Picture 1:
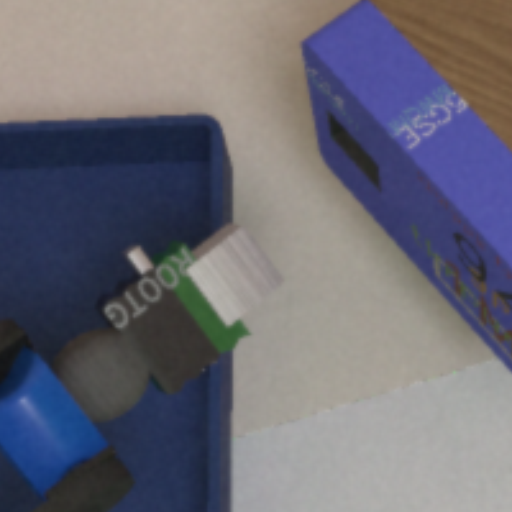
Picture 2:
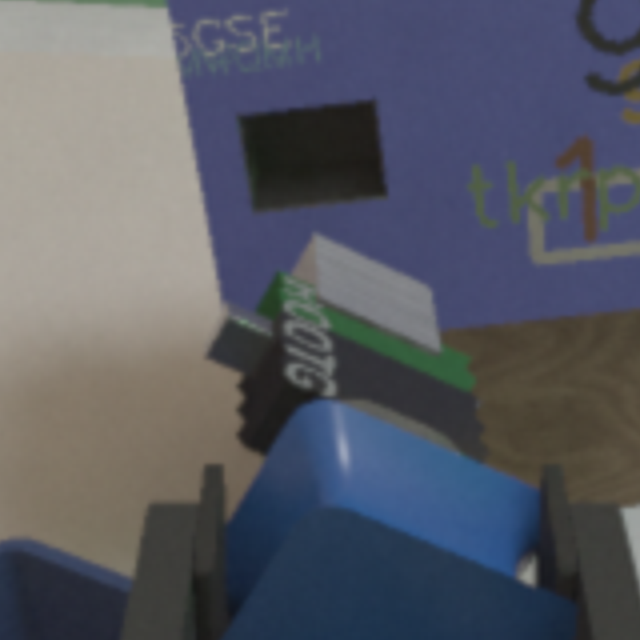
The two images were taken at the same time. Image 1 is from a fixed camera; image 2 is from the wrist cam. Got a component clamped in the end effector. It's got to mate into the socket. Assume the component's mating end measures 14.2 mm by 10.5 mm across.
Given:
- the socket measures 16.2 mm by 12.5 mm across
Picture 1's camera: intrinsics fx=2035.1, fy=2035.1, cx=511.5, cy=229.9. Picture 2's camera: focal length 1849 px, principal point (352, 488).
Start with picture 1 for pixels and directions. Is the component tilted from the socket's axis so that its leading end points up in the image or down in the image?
Up
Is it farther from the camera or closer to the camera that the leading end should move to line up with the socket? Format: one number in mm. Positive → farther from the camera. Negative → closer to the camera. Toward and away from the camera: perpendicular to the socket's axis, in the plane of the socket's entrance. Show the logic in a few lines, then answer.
Picture 1: leading end at (257, 251), socket at (353, 150)
Picture 2: leading end at (349, 296), socket at (313, 157)
Let g be the gap along the axis, d the offset away from picture 1's camera, and s the offset downward in picture 1
s ≈ 5.0 mm
In picture 1 it looks 27.5 mm out along the axis: 0.97 g + 0.24 d = 27.5
In picture 2 it looks 14.9 mm out along the axis: 0.42 g + 0.88 d + 0.24 s = 14.9
Solving: g = 27.8 mm, d = 2.3 mm
Answer: -2.3
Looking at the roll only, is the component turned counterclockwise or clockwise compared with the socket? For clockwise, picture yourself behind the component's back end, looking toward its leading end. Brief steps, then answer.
Across its leading end, its midline runs from (238, 224) to (276, 278)
Matched to the socket, that would run from (236, 228) to (278, 274)
So it's rolled about 35° clockwise
Answer: Clockwise
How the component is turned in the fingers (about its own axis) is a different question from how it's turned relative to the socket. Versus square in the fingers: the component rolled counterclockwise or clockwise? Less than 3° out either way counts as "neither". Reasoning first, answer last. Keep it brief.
Across its leading end, its midline runs from (238, 224) to (276, 278)
Square in the fingers, that would run from (236, 227) to (279, 276)
So it's rolled about 28° clockwise
Answer: Clockwise
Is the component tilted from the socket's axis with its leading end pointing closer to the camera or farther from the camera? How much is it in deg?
1° farther
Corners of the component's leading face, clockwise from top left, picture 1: (231, 223), (244, 226), (284, 279), (269, 276)
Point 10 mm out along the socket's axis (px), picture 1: (314, 179)
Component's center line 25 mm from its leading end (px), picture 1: (158, 329)
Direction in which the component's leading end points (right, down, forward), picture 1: [0.74, -0.61, 0.29]
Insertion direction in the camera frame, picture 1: [0.77, -0.58, 0.27]
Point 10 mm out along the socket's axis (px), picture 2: (313, 194)
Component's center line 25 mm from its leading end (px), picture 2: (361, 418)
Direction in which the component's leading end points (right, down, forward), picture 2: [-0.05, -0.56, 0.82]
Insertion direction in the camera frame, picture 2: [-0.01, -0.57, 0.82]
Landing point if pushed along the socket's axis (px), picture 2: (347, 186)
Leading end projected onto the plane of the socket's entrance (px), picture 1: (366, 172)
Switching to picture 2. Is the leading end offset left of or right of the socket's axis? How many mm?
4.1 mm right
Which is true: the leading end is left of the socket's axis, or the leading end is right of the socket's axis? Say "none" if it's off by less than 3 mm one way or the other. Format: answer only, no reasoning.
Right
